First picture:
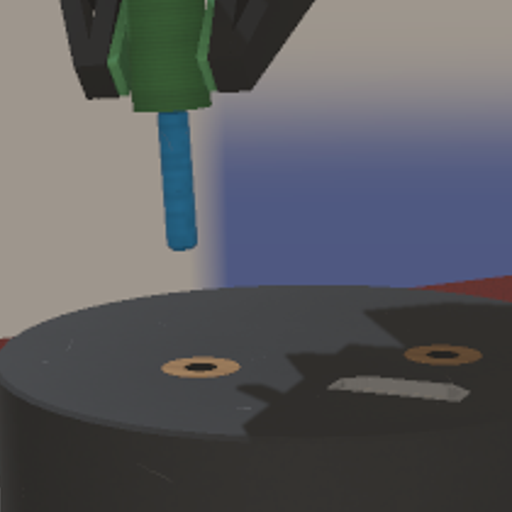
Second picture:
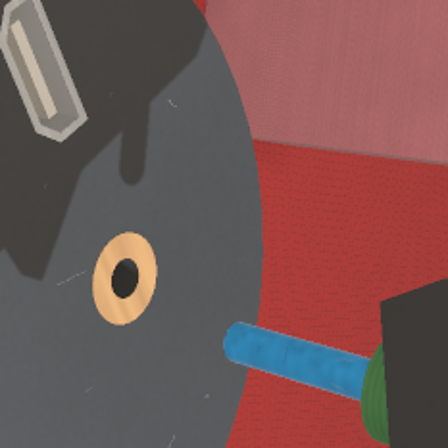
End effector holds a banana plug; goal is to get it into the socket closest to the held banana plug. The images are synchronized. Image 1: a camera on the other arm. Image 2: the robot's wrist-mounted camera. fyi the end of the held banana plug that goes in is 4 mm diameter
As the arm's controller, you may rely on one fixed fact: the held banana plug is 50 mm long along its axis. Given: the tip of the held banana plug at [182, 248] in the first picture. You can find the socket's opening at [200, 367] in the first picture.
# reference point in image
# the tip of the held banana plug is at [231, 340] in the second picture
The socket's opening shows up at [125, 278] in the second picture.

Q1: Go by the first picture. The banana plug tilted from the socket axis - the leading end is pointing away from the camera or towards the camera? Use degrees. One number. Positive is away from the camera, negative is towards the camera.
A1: -1
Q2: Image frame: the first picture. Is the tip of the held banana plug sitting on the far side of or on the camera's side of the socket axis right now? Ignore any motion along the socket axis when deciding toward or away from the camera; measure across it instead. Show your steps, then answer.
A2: The first picture: leading end at [182, 248], socket at [200, 367]
The second picture: leading end at [231, 340], socket at [125, 278]
Let g be the gap along the axis, d the offset away from the first picture's camera, and s the offset to the right in the first picture
s ≈ -1.9 mm
In the first picture it looks 15.1 mm out along the axis: 0.97 g + 0.25 d = 15.1
In the second picture it looks 3.5 mm across the axis (down is positive): 0.95 d - 0.31 s = 3.5
Solving: g = 14.8 mm, d = 3.1 mm
Answer: far side
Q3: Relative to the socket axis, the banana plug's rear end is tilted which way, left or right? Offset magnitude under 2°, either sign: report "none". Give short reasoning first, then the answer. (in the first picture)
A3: Leading end at [182, 248]
30 mm back along its center line: [165, 12]
If it were straight, that would be at [177, 11]
The difference has a component of 12.0 px left
At about 8.02 px/mm, that's 12.0 / 8.02 = 1.5 mm
Its rear end leans asin(1.5 / 30) = 3° that way, so its leading end points right
Answer: left
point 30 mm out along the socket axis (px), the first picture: [195, 132]
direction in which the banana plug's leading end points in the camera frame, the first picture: [0.07, 0.99, 0.15]
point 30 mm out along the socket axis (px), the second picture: [362, 335]
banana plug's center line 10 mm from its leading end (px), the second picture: [316, 365]
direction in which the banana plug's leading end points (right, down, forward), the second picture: [-0.68, -0.06, 0.73]
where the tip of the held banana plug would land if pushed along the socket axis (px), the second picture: [123, 311]
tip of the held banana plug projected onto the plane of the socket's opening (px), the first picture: [185, 361]
